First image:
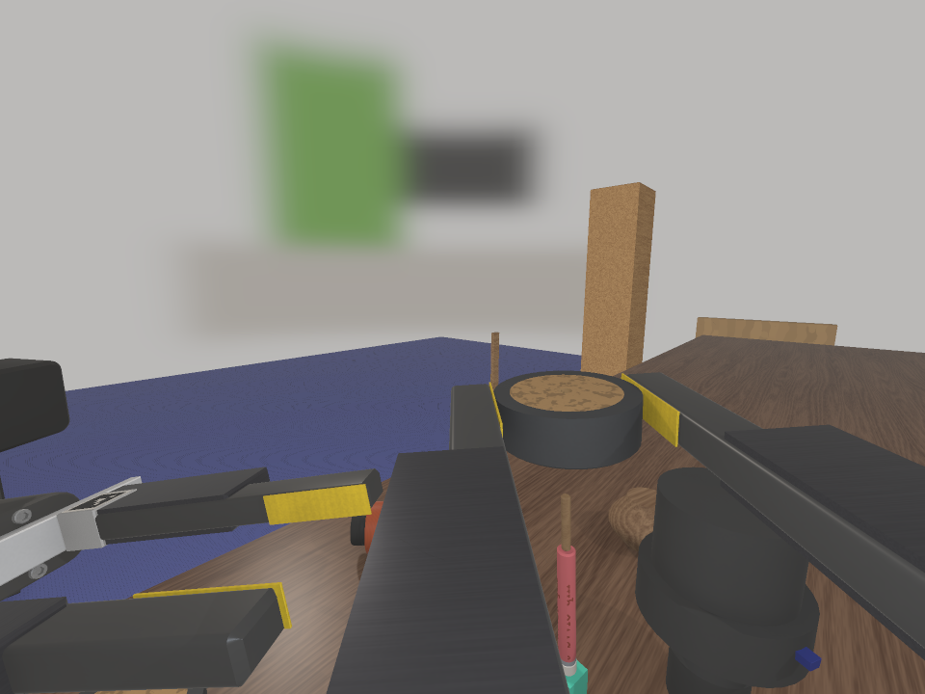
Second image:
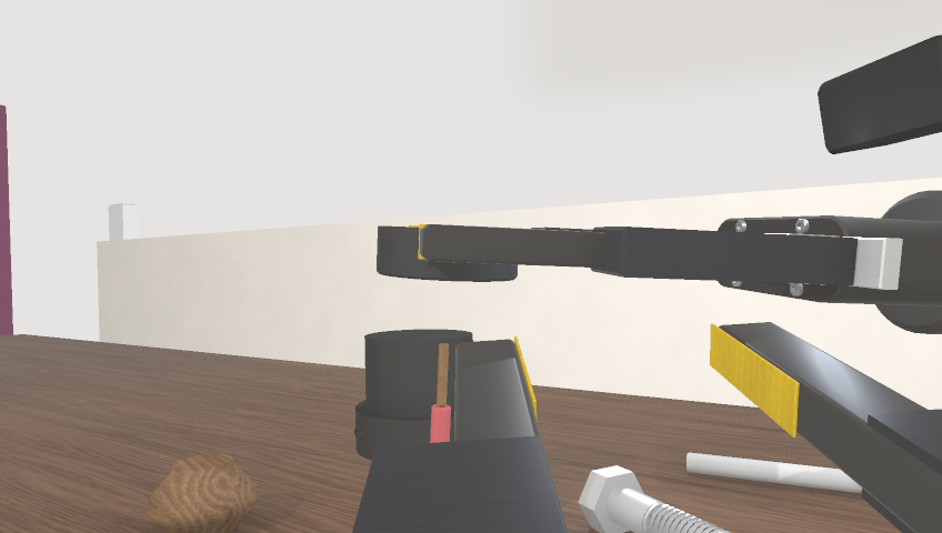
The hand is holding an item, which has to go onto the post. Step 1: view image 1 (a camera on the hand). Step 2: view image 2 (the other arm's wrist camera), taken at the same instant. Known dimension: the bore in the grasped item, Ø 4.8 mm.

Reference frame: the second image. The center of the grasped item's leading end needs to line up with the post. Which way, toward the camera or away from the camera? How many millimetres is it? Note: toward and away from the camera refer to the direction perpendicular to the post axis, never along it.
0 mm
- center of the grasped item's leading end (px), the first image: (565, 434)
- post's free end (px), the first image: (565, 495)
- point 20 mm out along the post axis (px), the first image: (565, 442)
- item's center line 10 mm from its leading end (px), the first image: (564, 406)
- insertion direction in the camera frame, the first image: [0.06, 0.97, 0.22]
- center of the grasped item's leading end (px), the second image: (447, 275)
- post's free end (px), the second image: (444, 343)
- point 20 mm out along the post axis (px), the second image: (446, 284)
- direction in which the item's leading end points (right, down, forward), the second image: [-0.05, 1.00, 0.08]
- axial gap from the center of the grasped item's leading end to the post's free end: 23 mm
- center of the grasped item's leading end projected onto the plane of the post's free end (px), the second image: (444, 343)
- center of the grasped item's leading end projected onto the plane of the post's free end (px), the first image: (565, 495)
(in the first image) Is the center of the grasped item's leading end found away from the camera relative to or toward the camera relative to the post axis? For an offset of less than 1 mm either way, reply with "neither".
neither
